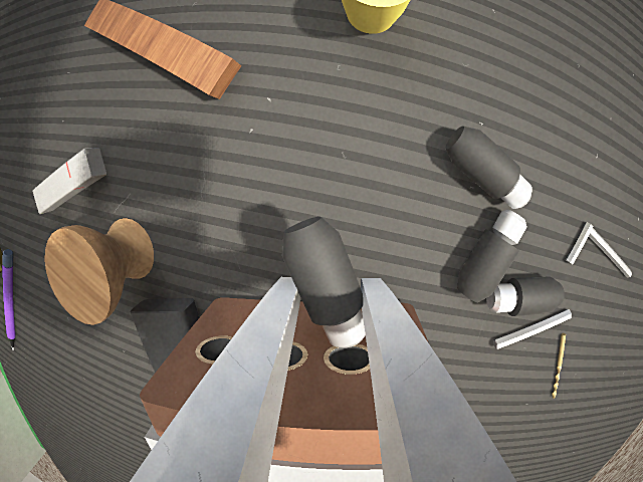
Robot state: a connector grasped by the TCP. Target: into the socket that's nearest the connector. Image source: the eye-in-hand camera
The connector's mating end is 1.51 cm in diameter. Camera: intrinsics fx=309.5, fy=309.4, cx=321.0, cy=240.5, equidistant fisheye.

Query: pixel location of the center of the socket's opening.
[349, 357]
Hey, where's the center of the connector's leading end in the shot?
[350, 338]
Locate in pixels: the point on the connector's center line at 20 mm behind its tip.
[331, 294]
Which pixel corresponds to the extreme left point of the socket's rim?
[328, 356]
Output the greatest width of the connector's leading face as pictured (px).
28 px
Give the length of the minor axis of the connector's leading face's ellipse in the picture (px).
15 px
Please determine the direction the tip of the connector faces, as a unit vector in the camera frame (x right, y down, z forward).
[0.37, 0.90, 0.23]
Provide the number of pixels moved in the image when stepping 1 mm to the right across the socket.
2.7
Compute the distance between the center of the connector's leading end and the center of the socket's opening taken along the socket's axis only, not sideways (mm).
5 mm
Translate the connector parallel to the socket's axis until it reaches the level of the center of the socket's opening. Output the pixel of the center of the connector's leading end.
[349, 350]
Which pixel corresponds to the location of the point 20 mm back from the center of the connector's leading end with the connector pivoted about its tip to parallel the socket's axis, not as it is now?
[352, 291]
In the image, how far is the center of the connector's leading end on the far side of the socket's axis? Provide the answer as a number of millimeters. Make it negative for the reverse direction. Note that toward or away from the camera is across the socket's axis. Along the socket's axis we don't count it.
+5
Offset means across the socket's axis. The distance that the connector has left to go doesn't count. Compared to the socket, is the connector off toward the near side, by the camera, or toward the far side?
Toward the far side, 5 mm.
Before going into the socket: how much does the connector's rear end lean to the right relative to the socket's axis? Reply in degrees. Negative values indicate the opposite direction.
-21
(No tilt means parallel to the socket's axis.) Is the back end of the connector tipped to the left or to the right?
left
